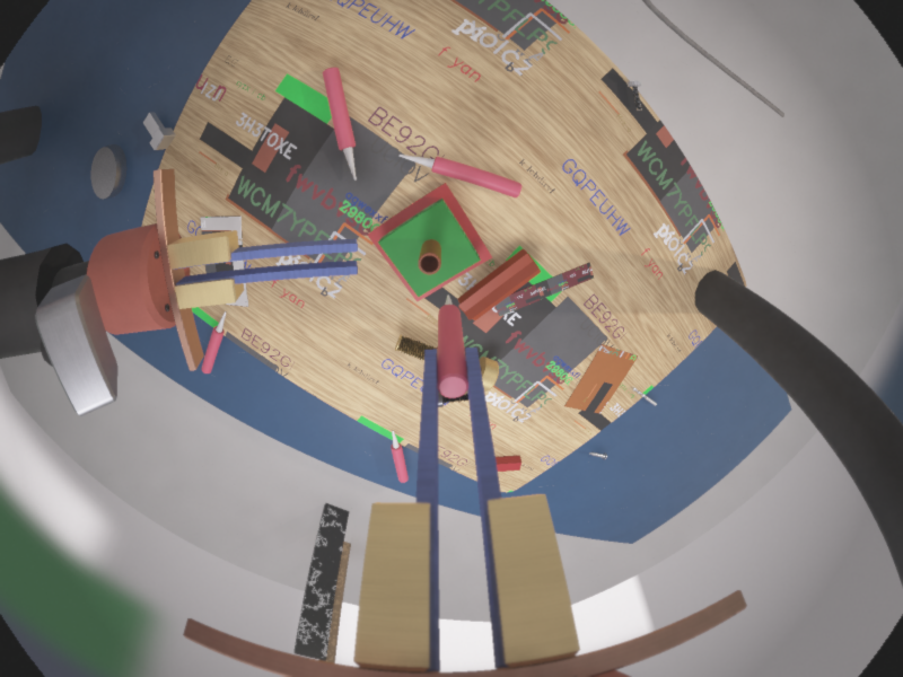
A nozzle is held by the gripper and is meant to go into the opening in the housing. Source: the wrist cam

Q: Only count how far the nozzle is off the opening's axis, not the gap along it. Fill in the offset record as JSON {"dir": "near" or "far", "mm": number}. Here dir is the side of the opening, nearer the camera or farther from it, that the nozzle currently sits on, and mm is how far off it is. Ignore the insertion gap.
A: {"dir": "far", "mm": 21.4}
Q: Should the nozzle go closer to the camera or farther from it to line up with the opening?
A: Closer
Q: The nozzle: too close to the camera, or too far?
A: Too far
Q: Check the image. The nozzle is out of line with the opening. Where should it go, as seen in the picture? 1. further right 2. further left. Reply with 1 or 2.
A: 2
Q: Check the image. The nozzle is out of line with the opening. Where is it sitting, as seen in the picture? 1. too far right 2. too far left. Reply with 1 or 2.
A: 1
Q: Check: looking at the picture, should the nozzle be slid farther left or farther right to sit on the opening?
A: Farther left
